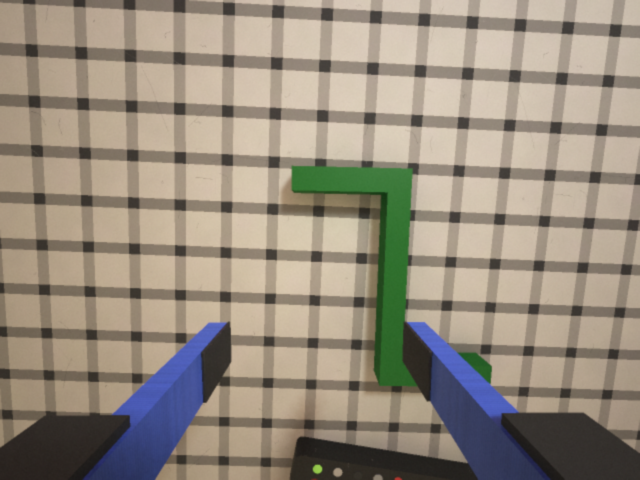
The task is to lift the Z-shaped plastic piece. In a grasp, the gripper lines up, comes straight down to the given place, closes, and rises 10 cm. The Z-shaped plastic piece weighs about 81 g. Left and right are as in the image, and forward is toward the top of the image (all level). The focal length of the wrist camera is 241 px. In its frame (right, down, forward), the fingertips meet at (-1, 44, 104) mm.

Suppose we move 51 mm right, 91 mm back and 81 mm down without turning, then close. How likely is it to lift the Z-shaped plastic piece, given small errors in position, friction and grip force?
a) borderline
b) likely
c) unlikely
c

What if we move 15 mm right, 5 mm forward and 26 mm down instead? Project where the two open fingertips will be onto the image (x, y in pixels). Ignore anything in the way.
(276, 308) and (414, 308)

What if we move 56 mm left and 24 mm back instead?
(103, 395) and (273, 394)

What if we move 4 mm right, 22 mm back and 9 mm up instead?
(235, 406) and (419, 405)
